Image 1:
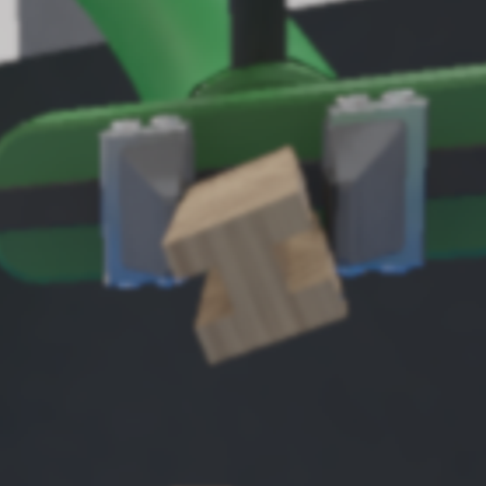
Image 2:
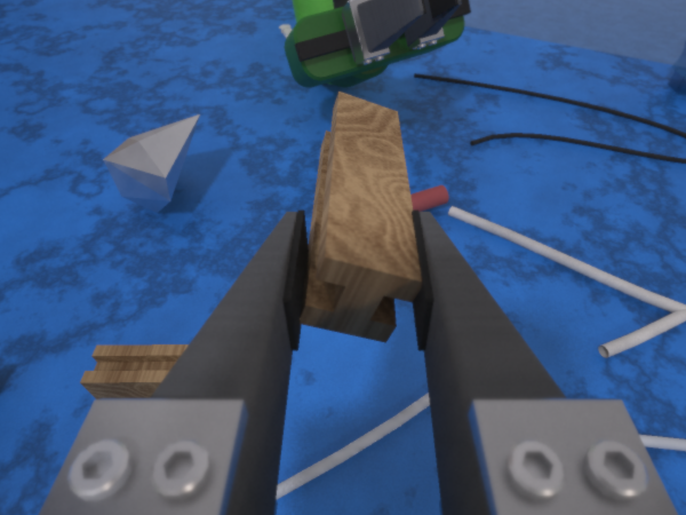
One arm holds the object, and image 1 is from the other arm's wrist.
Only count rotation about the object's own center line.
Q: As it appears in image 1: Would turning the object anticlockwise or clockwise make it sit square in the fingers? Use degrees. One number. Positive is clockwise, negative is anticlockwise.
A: +19.3
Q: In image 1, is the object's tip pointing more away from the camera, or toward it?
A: Toward
